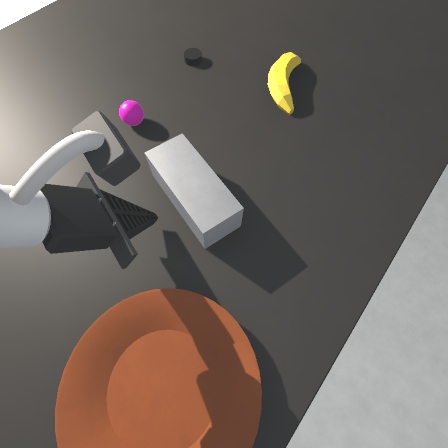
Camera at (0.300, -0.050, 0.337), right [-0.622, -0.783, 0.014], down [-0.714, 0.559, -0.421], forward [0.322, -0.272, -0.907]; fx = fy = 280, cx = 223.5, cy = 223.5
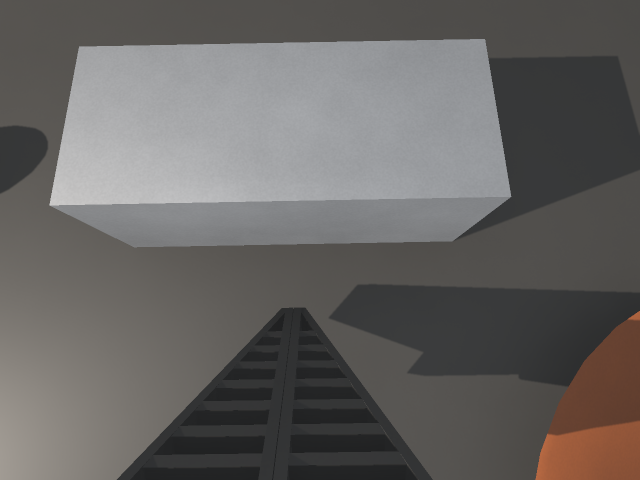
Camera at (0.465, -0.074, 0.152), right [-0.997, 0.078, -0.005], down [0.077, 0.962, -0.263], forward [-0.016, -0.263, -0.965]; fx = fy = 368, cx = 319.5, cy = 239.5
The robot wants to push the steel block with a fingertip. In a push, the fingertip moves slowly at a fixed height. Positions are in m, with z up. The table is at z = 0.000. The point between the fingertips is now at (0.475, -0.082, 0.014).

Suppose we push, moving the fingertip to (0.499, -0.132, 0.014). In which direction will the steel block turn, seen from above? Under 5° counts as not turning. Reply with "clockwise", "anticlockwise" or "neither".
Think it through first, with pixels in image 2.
The push goes from (294, 320) to (227, 198).
In image 2, it goes mostly up.
The center of mass is at (288, 155). Projected to the push's height, it's at (290, 169).
The push's line passes left of the center of mass.
Pushing up, left of the center of mass, turns it clockwise.
Answer: clockwise
